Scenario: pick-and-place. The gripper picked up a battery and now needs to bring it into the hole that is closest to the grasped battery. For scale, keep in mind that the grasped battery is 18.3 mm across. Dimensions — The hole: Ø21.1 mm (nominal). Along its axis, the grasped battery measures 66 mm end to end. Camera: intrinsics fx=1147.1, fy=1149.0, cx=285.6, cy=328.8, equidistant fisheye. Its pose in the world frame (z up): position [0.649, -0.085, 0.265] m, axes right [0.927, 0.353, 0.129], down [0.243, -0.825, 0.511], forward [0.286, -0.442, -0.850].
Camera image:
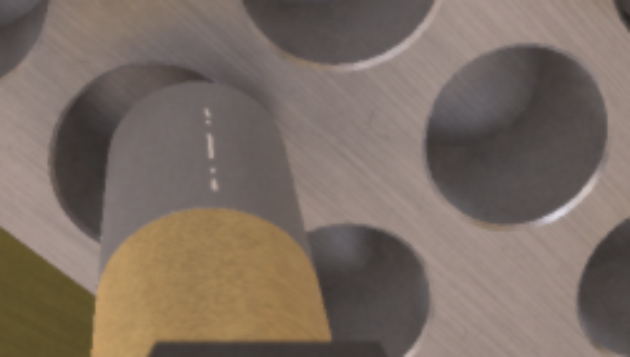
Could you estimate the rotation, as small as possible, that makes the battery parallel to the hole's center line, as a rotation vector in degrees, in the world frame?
[-3, 1, 0]

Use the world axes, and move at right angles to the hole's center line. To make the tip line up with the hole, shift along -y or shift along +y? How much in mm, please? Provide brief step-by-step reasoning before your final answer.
Move right ≈ -4.3 mm, along [0.91, 0.41, 0.00]
Move farther from the camera ≈ 0.2 mm, along [0.41, -0.91, 0.00]
y: -4.3 × 0.41 + 0.2 × -0.91 = -1.9 mm
=> 1.9 mm -y

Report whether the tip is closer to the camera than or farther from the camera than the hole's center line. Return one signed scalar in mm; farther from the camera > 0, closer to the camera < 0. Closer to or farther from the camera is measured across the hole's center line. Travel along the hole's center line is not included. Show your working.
Tip at (197, 163), hole at (154, 162)
Gap along the axis ≈ 2.3 mm
Pushed straight in, it lands at (195, 155)
Its miss has a component of 2.2 px closer to the camera
Scale that way ≈ 8.88 px/mm
Offset = 2.2 / 8.88 = 0.2 mm
=> -0.2

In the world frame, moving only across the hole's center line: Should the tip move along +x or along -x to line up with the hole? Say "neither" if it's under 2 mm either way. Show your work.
Move right ≈ -4.3 mm, along [0.91, 0.41, 0.00]
Move farther from the camera ≈ 0.2 mm, along [0.41, -0.91, 0.00]
x: -4.3 × 0.91 + 0.2 × 0.41 = -3.8 mm
=> -x

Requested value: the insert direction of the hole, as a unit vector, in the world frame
[0.00, 0.00, -1.00]

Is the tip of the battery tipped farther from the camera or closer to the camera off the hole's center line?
closer

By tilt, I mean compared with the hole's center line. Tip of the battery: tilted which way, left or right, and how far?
2° to the right

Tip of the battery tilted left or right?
Right

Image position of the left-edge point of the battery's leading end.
(108, 173)

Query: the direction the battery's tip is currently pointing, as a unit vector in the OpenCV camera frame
[-0.10, -0.55, 0.83]

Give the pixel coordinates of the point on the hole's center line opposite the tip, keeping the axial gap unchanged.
(155, 171)
